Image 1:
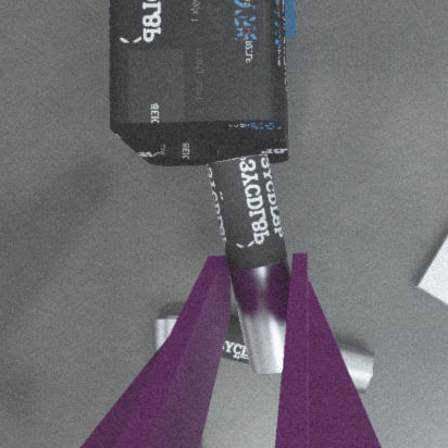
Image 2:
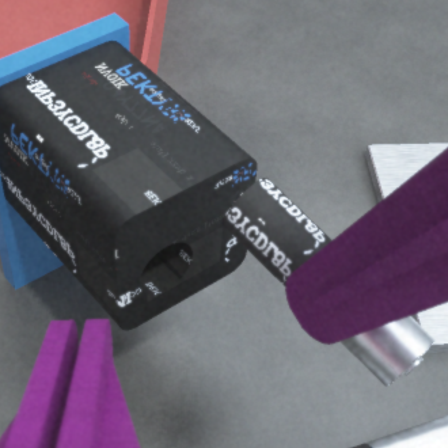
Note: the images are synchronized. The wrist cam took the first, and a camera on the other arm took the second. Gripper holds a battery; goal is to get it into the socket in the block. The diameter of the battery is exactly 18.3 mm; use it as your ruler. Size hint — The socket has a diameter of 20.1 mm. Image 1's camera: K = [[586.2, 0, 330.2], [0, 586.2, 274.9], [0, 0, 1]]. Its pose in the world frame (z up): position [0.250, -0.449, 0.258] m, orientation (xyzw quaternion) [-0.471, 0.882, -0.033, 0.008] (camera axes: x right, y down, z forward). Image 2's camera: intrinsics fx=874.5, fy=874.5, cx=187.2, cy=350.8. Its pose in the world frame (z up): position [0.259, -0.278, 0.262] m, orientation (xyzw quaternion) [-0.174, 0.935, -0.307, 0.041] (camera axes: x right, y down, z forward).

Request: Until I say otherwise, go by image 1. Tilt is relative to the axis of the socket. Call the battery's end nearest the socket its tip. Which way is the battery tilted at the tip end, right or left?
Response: Left

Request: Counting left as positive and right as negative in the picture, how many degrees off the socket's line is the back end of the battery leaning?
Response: -11°

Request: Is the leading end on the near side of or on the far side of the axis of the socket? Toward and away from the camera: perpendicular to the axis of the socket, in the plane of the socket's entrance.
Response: near side

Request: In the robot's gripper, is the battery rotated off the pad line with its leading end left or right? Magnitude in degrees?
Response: left, 8°

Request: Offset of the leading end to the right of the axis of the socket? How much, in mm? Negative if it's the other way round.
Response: 15.0

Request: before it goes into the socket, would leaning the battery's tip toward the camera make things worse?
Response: yes

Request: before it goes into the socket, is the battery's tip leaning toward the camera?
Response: yes
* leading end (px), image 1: (237, 158)
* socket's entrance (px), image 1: (188, 150)
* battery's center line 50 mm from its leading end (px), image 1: (269, 318)
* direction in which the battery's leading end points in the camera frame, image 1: [-0.17, -0.96, -0.21]
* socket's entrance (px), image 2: (166, 269)
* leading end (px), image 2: (244, 201)
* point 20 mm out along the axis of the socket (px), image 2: (207, 310)
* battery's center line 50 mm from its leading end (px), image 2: (371, 325)
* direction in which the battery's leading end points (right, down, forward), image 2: [-0.69, -0.71, 0.16]
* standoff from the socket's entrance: 10.0 mm
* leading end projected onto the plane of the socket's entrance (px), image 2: (222, 181)
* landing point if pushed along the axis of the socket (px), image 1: (236, 125)

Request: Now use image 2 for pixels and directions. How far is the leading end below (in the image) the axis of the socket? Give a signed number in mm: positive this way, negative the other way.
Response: -30.1

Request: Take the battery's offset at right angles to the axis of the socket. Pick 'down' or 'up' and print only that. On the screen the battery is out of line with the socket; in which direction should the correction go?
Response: down
